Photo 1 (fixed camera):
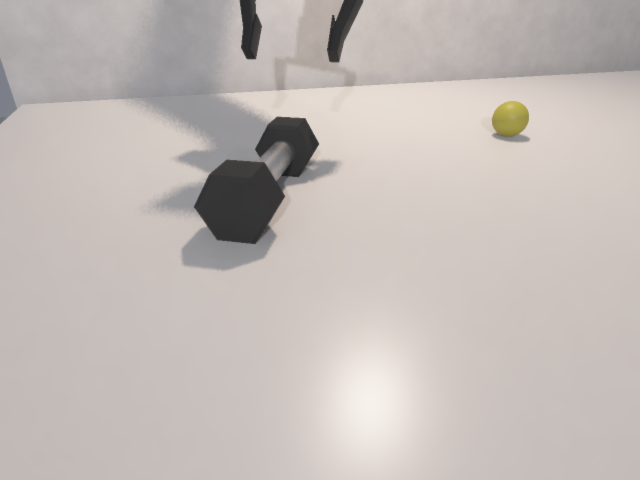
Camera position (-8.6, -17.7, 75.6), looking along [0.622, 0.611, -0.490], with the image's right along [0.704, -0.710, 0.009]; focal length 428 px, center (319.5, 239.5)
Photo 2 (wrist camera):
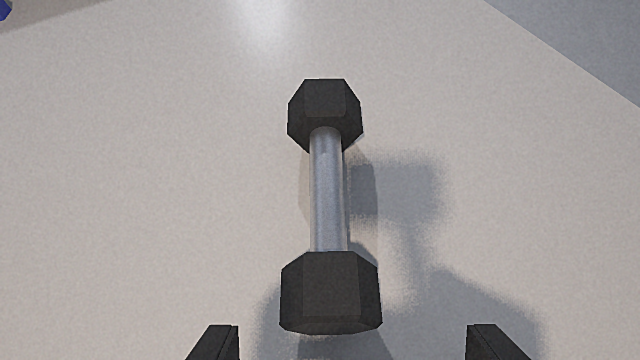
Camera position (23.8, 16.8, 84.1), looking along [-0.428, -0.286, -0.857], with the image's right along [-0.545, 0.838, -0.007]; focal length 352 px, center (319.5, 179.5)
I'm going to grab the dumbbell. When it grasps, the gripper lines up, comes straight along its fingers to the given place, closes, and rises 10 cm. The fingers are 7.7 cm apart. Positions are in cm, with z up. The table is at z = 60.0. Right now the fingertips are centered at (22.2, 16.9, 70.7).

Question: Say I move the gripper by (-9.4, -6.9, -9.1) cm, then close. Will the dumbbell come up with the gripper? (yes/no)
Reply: yes
